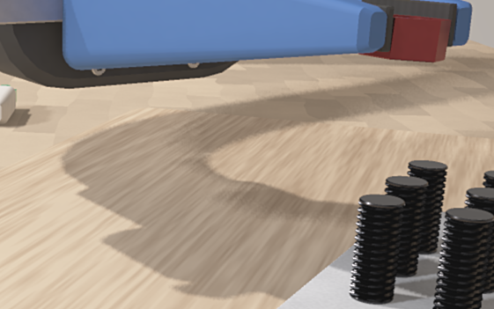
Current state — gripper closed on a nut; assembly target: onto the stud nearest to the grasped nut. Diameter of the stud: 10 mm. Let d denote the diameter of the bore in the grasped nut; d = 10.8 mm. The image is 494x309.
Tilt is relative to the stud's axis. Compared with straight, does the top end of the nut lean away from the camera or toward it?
away
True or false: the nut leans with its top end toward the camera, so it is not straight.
False
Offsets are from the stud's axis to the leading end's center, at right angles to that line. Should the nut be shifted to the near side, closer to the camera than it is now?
Yes
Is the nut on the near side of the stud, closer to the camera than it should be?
No
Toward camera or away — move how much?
4.2 mm toward the camera.
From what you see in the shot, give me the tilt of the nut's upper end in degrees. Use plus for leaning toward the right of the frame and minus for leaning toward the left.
2.1°
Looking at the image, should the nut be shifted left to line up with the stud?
Yes
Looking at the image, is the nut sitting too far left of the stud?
No
